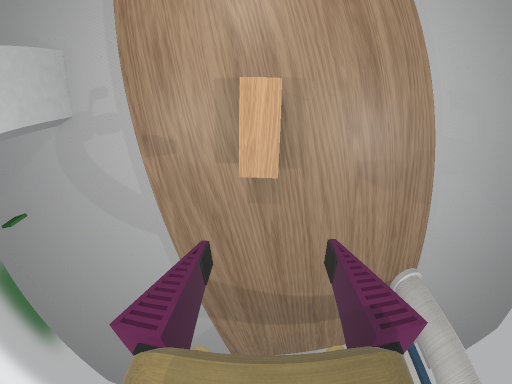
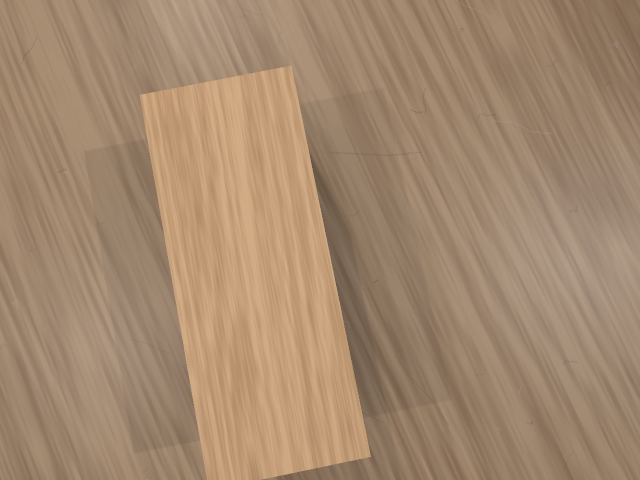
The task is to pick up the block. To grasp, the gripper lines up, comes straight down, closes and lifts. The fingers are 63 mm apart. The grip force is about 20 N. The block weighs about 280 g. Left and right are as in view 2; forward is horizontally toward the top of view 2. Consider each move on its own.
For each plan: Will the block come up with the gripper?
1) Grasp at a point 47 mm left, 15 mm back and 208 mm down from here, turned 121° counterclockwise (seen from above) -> No
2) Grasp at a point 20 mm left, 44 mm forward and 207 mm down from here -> Yes
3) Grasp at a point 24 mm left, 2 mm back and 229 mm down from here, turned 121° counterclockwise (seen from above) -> No
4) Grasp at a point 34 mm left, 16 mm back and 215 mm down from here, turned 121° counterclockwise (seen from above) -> No
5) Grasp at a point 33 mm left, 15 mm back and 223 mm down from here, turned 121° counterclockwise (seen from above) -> No
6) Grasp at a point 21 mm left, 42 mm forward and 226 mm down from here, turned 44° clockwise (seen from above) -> No
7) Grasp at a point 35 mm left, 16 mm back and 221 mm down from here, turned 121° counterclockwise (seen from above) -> No
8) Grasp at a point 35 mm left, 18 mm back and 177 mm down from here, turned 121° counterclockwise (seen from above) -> No
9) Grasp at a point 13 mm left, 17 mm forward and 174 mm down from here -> No
